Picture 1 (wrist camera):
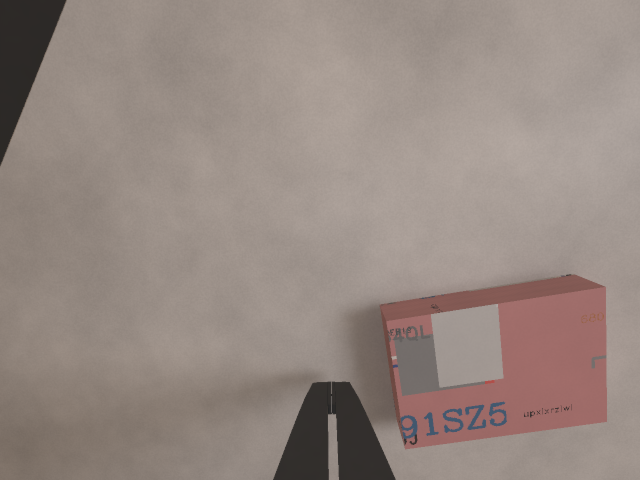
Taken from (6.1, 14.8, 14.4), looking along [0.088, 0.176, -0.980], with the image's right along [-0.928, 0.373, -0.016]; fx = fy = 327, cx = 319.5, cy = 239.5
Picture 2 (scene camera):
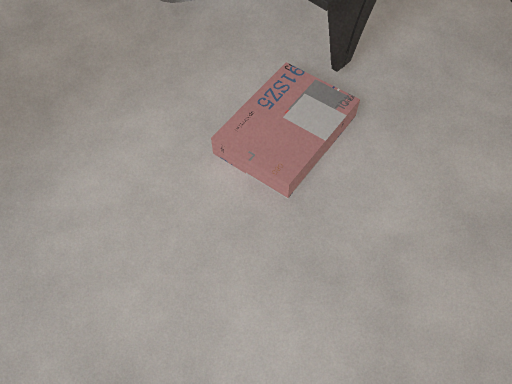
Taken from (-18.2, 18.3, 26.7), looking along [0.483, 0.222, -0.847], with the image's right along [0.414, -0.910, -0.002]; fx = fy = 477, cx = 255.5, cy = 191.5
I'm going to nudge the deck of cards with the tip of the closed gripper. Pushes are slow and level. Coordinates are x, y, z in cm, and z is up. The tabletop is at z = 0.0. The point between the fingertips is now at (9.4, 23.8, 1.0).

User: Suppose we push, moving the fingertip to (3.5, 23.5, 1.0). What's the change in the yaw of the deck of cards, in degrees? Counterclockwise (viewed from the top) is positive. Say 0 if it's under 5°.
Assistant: -19
